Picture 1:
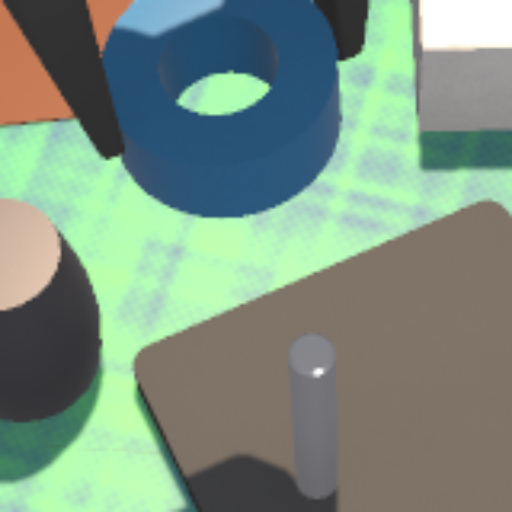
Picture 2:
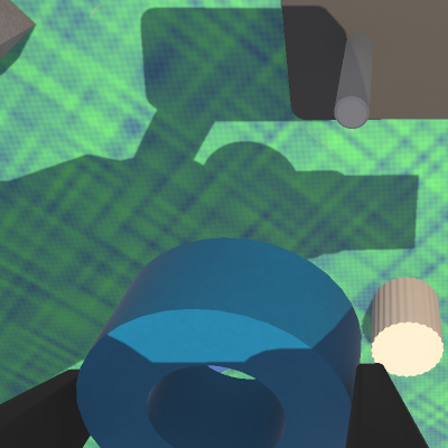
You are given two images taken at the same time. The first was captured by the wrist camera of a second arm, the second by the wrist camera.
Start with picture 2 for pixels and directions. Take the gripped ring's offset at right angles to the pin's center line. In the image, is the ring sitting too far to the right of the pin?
No

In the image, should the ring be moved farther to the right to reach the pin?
Yes

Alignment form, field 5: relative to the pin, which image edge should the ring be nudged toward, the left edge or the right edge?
Right edge

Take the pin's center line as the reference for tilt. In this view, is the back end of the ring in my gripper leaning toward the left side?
Yes
